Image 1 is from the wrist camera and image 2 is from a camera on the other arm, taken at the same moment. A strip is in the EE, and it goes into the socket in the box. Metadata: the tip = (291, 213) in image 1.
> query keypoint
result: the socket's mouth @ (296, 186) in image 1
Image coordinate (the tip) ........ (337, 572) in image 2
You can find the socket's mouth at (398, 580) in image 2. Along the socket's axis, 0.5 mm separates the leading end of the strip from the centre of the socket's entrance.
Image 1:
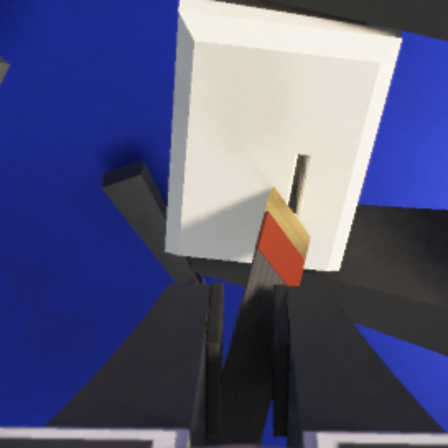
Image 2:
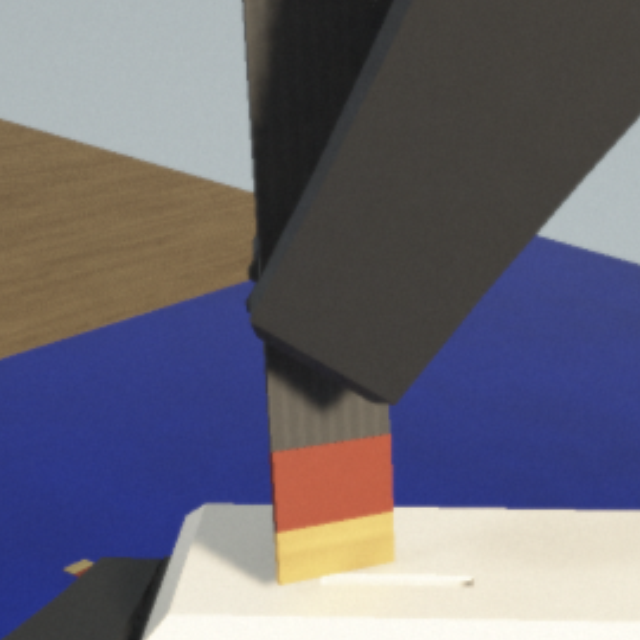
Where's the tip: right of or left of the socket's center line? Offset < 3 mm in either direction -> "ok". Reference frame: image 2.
Left
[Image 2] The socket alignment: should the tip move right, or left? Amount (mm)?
5 mm right
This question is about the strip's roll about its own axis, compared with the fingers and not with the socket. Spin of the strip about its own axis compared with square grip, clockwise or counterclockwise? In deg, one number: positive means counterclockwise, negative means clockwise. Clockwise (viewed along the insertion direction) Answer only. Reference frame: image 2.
+31
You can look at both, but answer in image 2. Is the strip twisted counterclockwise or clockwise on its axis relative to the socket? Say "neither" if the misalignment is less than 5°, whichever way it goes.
Counterclockwise
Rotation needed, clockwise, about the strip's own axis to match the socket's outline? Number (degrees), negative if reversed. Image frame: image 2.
+36
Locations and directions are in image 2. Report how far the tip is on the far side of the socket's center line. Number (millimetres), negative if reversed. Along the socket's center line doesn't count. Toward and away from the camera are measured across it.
0
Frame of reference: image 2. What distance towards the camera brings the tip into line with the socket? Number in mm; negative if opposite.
0
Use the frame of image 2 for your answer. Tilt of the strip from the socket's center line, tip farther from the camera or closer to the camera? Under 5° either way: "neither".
Closer
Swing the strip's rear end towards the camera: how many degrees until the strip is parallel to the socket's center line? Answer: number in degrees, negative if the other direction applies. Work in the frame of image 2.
+9
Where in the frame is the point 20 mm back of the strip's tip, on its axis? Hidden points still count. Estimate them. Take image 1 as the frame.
(259, 338)
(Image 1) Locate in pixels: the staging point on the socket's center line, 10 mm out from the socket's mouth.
(294, 247)
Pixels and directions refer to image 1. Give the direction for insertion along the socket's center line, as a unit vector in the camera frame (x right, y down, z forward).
[0.04, -0.85, 0.53]
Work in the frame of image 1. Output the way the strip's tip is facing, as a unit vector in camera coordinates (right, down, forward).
[0.20, -0.84, 0.50]
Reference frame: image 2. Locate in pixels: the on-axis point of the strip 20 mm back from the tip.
(324, 304)
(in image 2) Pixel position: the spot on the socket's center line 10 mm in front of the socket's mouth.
(398, 456)
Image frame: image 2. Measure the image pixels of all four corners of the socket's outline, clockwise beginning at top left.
(326, 575), (470, 577), (470, 584), (325, 582)
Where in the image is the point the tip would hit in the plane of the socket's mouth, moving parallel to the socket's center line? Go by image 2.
(337, 578)
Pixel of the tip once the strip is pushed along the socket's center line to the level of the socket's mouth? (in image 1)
(291, 210)
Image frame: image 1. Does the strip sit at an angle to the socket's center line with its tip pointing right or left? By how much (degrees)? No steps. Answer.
9° right
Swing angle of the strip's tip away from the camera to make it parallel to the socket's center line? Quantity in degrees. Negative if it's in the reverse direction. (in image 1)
+1
